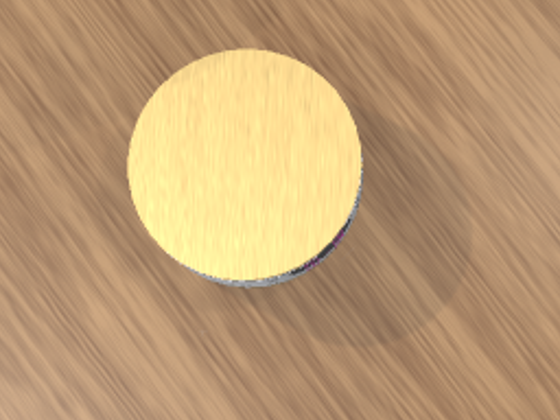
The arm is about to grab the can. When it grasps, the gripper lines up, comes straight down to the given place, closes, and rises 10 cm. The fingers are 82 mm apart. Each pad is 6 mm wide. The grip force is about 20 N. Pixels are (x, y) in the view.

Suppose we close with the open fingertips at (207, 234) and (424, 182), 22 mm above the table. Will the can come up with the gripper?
No.
